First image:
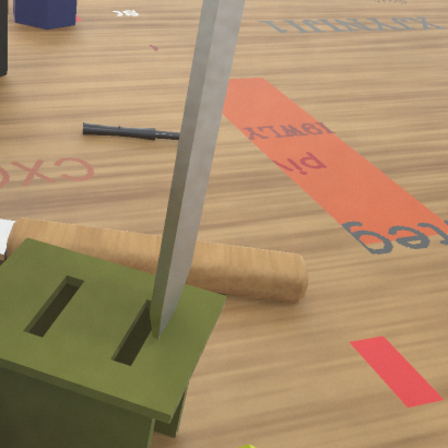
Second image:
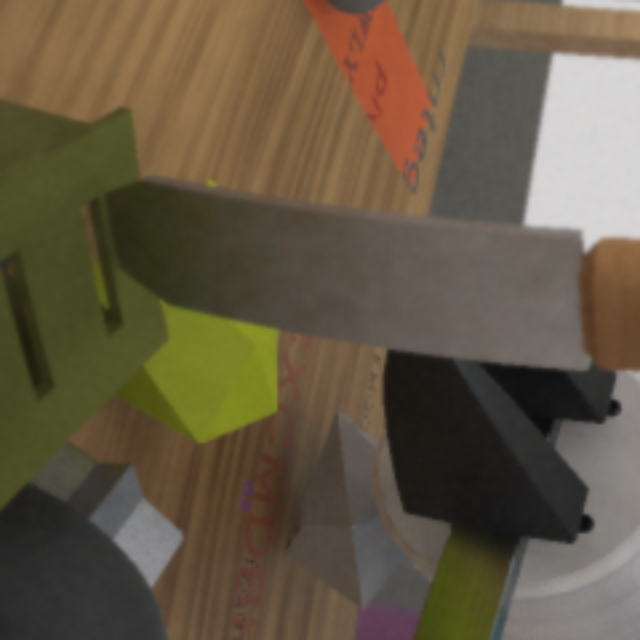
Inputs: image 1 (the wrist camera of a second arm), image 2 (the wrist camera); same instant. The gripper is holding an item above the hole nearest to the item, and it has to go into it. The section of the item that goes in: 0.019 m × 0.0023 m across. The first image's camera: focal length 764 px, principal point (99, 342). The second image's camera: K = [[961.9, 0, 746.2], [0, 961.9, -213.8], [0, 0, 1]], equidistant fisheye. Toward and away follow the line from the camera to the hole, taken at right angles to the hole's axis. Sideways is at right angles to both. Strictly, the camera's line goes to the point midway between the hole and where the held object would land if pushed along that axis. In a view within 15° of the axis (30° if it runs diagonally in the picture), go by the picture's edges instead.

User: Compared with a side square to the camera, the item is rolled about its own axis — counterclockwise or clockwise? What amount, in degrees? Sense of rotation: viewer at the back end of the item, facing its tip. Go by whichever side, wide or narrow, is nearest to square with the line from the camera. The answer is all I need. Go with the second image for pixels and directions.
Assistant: counterclockwise, 32°
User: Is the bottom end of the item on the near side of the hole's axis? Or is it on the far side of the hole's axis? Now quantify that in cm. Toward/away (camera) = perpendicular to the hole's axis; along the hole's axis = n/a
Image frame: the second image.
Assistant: far side, 0.05 cm
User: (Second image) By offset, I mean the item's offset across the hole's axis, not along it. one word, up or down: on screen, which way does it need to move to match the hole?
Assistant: down
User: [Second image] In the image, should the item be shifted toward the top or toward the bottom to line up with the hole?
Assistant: Toward the bottom
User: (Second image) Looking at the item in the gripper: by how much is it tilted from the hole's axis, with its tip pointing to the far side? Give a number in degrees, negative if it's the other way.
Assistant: 1
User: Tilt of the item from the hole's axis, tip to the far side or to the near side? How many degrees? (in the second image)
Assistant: far side, 1°
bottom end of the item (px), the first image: (164, 322)
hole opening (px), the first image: (139, 331)
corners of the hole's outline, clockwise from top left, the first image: (146, 299), (165, 305), (131, 366), (110, 359)
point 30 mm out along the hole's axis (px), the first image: (160, 192)
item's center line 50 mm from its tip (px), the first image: (213, 64)
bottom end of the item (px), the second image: (113, 230)
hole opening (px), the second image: (102, 268)
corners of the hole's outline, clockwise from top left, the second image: (81, 207), (98, 195), (123, 324), (108, 338)
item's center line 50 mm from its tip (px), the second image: (450, 290)
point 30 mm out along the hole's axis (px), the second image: (293, 319)
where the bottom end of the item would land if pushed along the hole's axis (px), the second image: (111, 229)
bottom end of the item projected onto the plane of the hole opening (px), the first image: (164, 323)
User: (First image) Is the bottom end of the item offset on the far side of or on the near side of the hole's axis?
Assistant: far side
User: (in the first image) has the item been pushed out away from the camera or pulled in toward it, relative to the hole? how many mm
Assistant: pushed out away from the camera, 3.5 mm
